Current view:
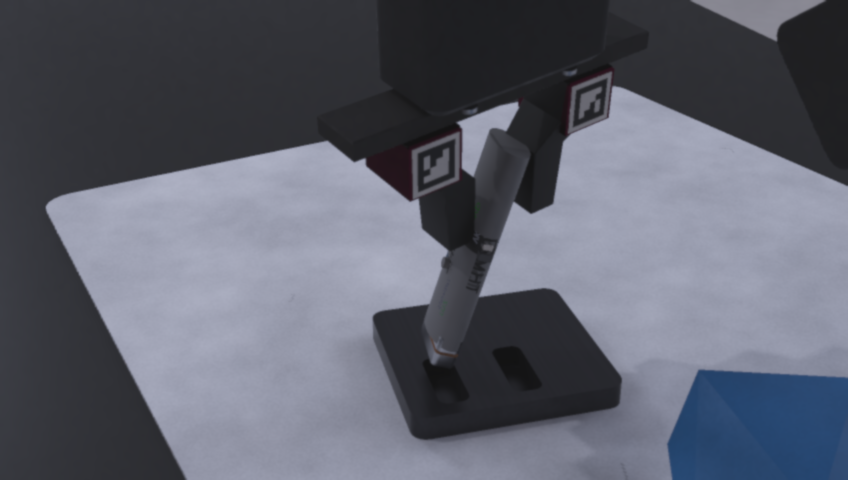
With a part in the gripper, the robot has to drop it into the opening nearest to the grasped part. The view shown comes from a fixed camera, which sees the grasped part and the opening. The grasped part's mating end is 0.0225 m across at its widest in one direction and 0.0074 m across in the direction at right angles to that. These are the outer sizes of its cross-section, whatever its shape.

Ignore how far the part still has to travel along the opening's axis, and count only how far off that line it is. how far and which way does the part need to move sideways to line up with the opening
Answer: 2.7 mm right
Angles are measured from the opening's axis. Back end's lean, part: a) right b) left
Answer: a
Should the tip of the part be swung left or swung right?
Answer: It should be swung right.
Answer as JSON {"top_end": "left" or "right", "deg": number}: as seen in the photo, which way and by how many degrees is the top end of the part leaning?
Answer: {"top_end": "right", "deg": 18}
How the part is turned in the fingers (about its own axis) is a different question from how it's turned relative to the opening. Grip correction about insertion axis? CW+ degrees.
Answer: -28°
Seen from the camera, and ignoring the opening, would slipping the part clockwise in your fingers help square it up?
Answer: No
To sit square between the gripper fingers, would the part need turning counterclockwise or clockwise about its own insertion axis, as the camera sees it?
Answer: Counterclockwise
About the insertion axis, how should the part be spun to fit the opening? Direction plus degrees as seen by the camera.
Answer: CCW 6°
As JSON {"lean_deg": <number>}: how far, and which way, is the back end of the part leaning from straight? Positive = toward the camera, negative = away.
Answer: {"lean_deg": -5}
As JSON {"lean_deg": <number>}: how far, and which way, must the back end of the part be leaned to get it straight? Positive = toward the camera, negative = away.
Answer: {"lean_deg": 5}
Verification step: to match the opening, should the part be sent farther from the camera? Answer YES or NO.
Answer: NO
